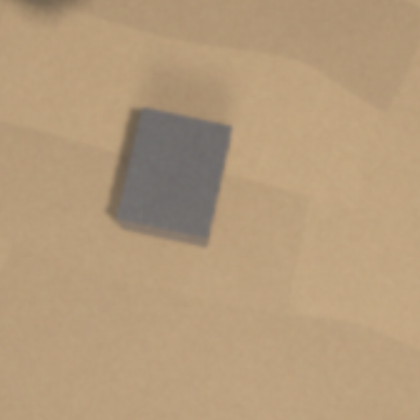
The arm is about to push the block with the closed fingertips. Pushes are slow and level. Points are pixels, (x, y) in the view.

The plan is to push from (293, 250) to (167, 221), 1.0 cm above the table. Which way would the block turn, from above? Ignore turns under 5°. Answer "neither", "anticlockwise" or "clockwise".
clockwise

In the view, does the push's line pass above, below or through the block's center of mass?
Below it

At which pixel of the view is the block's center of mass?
(175, 179)

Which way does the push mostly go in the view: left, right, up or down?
left
